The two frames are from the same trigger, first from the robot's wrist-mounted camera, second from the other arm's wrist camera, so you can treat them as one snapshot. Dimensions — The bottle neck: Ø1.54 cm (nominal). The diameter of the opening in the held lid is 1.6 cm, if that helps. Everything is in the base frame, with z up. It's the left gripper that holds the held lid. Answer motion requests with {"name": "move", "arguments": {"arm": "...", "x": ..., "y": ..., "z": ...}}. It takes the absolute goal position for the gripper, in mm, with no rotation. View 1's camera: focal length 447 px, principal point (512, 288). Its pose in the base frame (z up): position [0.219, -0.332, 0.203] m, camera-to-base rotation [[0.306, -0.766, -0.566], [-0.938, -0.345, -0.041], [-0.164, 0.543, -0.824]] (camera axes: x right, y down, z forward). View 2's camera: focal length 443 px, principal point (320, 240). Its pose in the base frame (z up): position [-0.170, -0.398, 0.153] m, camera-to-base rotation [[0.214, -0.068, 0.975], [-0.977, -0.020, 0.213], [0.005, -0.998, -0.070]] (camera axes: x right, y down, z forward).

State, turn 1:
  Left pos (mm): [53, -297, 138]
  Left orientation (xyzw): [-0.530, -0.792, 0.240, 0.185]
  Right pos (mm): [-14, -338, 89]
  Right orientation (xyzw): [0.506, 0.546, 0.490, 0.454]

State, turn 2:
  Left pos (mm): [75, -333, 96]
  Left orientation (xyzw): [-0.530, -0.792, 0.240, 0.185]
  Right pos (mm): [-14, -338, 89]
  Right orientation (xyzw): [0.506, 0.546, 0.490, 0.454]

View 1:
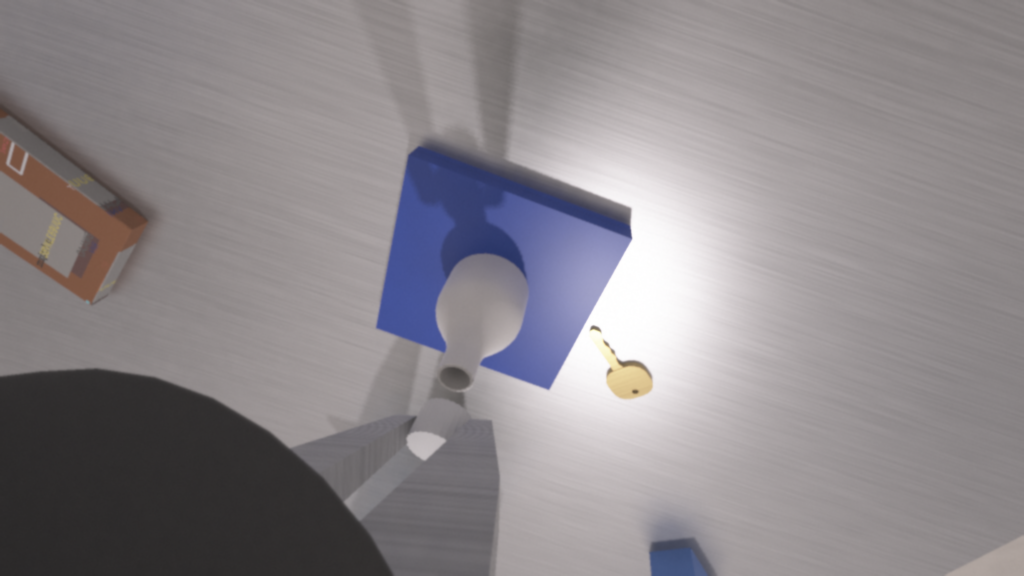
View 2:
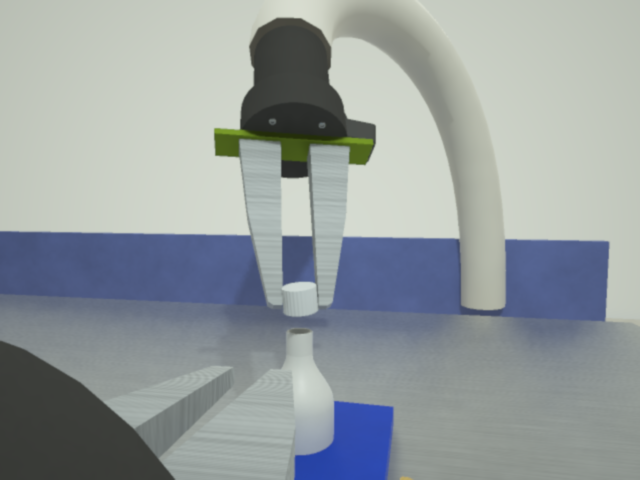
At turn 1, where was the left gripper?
[53, -297, 138]
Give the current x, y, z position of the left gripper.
[75, -333, 96]
